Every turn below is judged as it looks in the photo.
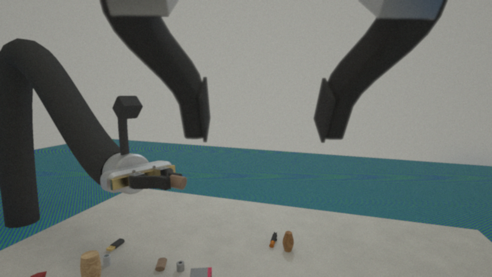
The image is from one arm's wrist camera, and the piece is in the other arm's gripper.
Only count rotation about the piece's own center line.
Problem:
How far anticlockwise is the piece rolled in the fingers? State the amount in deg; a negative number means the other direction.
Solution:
-27
